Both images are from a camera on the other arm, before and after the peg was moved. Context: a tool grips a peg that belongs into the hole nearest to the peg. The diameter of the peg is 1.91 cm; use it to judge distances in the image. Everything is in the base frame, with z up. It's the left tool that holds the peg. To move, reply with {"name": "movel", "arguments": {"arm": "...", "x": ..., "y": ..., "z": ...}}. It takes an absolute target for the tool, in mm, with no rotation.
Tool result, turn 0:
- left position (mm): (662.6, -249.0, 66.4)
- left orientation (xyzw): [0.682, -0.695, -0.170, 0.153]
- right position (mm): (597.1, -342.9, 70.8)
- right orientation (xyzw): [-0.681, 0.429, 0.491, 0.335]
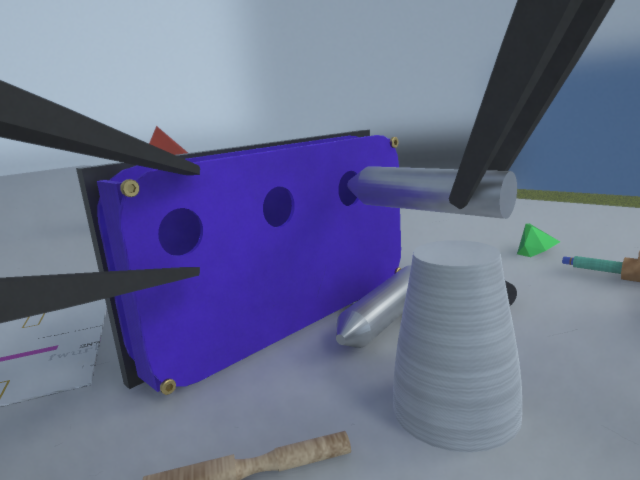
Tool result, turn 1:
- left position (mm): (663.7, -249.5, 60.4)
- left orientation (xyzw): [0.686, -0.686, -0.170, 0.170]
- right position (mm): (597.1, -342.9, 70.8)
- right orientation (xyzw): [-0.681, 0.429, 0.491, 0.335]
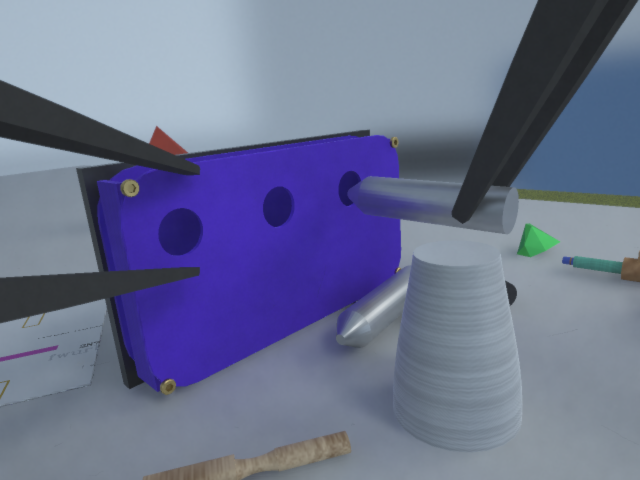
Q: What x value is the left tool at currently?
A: 663.7 mm

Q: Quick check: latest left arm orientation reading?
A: [0.686, -0.686, -0.170, 0.170]

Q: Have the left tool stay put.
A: {"name": "movel", "arguments": {"arm": "left", "x": 663.7, "y": -249.5, "z": 60.4}}
